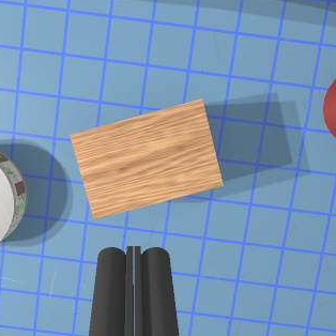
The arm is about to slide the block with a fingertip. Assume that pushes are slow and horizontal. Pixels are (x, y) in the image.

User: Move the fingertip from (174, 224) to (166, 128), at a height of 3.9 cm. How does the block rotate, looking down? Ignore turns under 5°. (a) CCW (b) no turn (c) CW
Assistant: a
